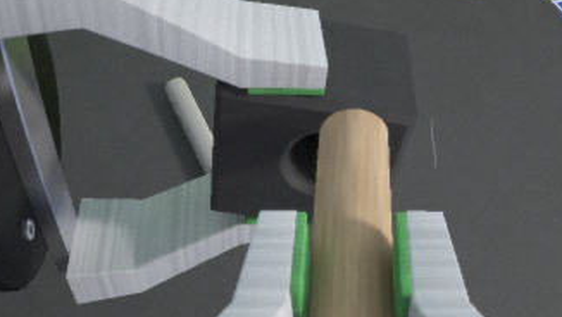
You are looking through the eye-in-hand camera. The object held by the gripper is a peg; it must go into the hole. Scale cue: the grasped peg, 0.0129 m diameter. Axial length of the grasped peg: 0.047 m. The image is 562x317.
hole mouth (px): (325, 165)
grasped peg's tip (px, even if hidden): (353, 131)
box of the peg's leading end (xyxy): [325, 110, 381, 151]
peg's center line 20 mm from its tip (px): (352, 210)
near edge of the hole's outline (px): (325, 136)
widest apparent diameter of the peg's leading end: 56 px
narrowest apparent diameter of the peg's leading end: 41 px
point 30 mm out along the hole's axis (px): (319, 282)
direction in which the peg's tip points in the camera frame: [0.00, -0.81, 0.58]

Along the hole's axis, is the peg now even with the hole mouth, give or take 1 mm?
no
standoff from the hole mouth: 3.5 mm
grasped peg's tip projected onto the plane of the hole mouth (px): (353, 120)
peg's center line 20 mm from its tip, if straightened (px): (353, 207)
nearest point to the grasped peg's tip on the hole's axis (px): (324, 177)

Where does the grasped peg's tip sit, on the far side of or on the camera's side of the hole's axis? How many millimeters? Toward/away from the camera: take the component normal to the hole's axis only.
12.5 mm to the camera's side

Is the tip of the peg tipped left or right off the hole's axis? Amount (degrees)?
0.6° right

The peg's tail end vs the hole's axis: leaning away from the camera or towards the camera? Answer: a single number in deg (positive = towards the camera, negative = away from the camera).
-1.7

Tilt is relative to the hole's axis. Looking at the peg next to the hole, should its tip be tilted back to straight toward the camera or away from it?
Its tip should be tilted back away from the camera.
